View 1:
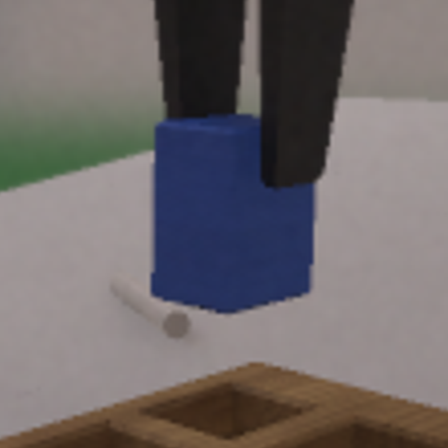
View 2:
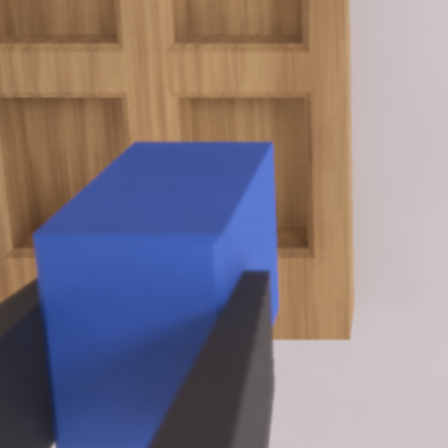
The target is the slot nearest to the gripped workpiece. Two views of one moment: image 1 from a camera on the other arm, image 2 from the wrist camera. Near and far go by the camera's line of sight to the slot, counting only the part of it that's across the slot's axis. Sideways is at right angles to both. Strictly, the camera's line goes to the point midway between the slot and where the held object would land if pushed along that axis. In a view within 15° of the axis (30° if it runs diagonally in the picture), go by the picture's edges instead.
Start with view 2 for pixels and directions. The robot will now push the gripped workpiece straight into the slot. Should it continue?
Yes. It's lined up and straight, so slide it straight in.
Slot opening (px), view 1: [230, 408]
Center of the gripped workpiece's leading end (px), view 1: [231, 297]
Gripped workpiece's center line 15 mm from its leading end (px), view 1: [234, 209]
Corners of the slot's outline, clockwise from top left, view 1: [143, 411], [232, 383], [315, 406], [227, 437]
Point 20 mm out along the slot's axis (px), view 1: [234, 296]
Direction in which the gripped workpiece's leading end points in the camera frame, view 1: [-0.01, 0.97, 0.24]
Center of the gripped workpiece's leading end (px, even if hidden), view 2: [210, 223]
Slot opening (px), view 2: [242, 177]
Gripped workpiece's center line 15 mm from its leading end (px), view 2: [177, 277]
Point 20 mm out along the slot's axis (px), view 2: [212, 229]
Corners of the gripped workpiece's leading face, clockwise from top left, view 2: [143, 145], [268, 145], [273, 299], [154, 299]
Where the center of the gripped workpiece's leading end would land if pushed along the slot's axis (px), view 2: [241, 171]
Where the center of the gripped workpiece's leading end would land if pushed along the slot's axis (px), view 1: [228, 410]
